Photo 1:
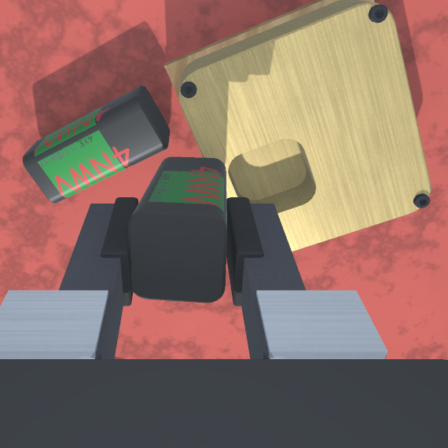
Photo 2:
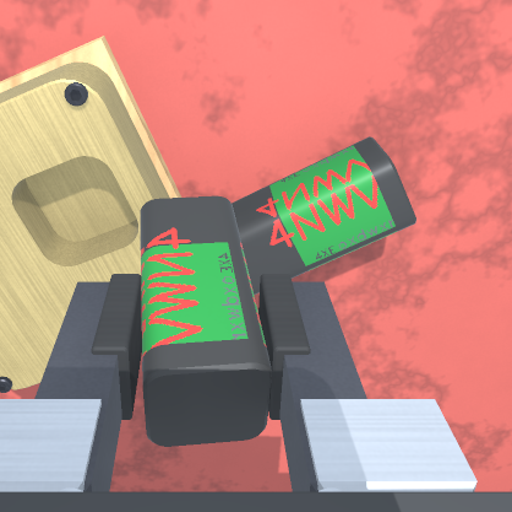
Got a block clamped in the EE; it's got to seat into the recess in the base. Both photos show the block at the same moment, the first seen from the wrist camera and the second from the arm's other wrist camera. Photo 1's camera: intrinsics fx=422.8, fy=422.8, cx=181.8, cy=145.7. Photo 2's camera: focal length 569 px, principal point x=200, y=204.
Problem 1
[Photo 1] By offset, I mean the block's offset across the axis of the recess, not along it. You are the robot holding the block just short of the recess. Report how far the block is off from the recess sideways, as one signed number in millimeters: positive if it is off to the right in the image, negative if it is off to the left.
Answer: -32 mm
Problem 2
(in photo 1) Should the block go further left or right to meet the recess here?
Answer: right
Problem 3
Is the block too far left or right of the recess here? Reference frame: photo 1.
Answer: left
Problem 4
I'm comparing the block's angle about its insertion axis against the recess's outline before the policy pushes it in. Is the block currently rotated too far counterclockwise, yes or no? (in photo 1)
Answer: No.
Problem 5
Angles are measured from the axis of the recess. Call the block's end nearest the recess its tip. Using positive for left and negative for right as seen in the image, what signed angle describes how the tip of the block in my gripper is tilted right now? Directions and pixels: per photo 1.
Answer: -2°
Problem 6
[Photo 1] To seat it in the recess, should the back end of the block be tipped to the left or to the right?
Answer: right
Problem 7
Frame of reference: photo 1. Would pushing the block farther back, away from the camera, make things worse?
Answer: No
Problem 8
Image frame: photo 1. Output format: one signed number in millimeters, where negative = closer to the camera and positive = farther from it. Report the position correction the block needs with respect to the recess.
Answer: 9
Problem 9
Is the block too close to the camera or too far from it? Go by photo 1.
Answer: Too close
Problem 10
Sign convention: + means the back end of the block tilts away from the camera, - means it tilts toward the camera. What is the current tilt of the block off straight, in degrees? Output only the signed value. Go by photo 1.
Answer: -10
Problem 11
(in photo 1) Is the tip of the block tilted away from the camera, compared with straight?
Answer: Yes
